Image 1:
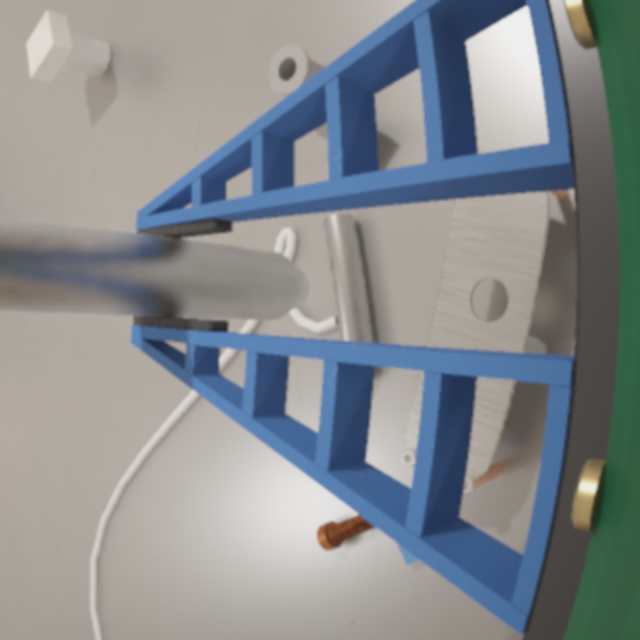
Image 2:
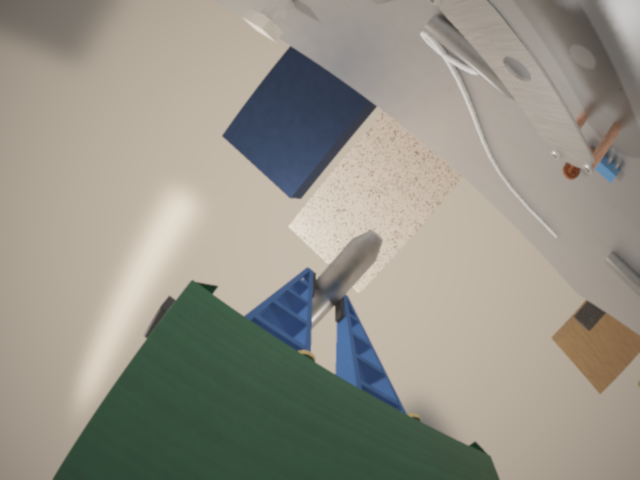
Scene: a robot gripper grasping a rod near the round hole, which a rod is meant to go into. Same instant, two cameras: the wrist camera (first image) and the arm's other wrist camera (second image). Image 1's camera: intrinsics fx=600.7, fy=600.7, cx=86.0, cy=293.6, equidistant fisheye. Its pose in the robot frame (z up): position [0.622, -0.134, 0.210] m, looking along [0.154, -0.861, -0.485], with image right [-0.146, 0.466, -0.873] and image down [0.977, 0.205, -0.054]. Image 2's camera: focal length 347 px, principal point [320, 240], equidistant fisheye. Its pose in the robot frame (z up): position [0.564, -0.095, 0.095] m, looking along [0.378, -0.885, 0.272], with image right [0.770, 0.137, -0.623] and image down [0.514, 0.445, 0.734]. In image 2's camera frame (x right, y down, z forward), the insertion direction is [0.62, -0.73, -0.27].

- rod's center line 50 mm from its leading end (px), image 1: [79, 270]
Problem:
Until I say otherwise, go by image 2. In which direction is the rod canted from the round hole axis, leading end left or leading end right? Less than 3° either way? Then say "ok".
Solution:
ok
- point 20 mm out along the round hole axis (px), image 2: [489, 103]
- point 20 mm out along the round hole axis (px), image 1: [463, 296]
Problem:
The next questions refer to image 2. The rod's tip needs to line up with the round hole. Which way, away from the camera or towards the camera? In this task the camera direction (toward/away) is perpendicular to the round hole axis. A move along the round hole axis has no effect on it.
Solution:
towards
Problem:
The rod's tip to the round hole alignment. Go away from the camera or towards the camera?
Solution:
towards
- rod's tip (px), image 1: [298, 288]
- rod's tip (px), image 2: [377, 235]
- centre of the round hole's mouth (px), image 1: [489, 300]
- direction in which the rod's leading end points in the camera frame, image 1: [0.87, 0.05, 0.48]
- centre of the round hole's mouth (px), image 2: [516, 69]
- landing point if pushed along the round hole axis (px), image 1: [474, 305]
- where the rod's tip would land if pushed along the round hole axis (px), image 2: [513, 73]
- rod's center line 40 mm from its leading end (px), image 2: [315, 303]
